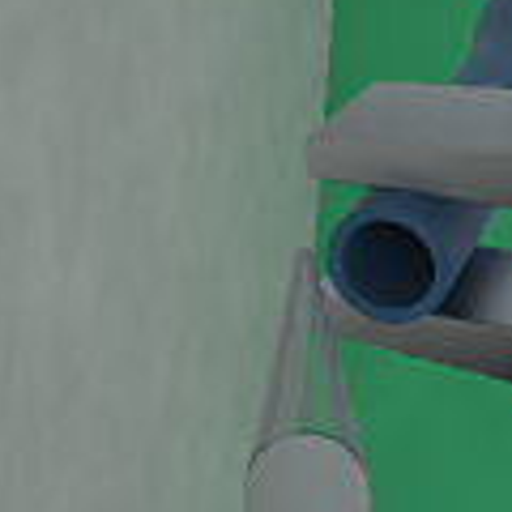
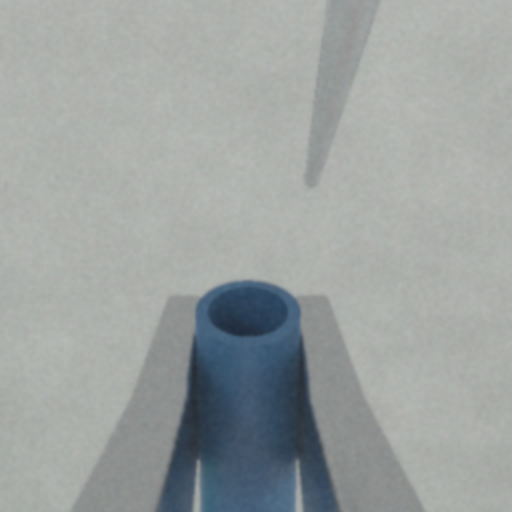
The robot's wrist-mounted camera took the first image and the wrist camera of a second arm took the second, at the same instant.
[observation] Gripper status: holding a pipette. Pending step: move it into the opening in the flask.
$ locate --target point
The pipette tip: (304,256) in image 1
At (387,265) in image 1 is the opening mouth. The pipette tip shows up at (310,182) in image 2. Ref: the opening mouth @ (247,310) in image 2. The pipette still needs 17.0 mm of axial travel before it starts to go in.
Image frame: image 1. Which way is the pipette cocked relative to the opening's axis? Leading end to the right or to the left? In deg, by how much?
18° left
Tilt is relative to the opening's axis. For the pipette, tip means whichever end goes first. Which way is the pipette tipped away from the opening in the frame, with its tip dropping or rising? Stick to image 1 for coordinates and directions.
dropping
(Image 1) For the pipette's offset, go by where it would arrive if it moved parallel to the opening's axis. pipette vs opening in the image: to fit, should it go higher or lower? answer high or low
low
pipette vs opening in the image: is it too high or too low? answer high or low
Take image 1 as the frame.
high
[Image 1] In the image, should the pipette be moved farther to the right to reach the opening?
Yes
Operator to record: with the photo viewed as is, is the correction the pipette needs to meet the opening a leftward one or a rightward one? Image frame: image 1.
Rightward
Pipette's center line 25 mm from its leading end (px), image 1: (305,344)
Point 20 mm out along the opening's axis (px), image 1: (331,346)
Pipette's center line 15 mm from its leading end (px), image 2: (331,93)
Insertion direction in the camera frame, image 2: [0.00, 0.95, 0.31]
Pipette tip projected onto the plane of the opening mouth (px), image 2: (307,294)
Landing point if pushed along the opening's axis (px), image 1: (354,192)
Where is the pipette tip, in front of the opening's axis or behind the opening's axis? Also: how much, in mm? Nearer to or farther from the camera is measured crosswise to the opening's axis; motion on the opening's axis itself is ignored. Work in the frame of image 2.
4 mm behind
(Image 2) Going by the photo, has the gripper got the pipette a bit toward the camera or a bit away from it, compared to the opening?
A bit away from the camera, 4 mm.
